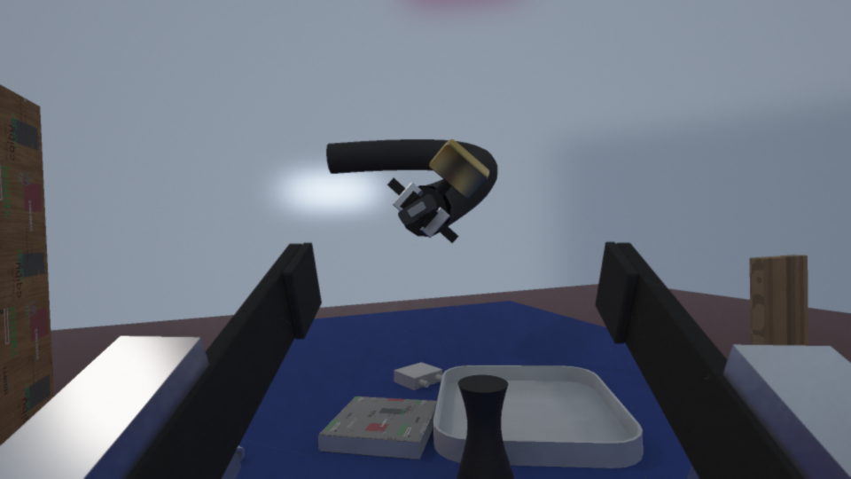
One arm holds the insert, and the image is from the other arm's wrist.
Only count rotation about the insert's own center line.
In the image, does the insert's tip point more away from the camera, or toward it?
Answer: Toward

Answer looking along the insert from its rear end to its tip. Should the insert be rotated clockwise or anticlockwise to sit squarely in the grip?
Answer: Clockwise

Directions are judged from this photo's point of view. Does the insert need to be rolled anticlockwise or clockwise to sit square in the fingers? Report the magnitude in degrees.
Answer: 17 degrees anticlockwise
